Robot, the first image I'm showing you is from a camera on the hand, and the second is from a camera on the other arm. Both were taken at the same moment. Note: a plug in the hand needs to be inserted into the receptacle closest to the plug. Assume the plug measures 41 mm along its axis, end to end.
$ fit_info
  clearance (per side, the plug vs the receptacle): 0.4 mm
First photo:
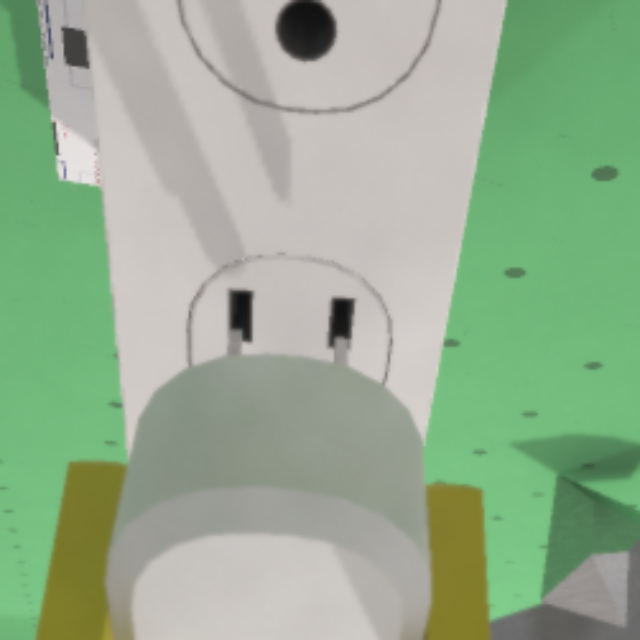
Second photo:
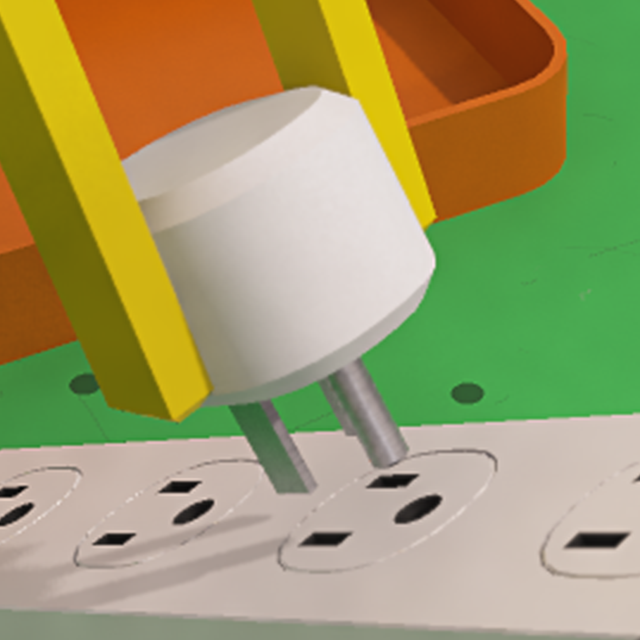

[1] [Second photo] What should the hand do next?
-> It's lined up and straight, so guide it straight in.
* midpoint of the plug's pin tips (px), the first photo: (286, 387)
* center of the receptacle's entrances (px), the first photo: (289, 353)
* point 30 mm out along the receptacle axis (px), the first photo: (278, 517)
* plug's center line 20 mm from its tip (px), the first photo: (278, 497)
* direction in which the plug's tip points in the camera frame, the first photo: [0.00, -0.75, 0.66]
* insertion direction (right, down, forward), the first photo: [0.00, -0.75, 0.66]
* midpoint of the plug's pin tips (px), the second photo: (360, 461)
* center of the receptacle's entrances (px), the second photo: (386, 509)
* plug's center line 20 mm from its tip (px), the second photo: (282, 315)
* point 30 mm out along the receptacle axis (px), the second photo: (270, 291)
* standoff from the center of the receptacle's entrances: 6.9 mm
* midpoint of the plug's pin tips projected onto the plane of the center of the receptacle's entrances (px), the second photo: (386, 509)
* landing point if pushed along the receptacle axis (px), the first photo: (288, 353)
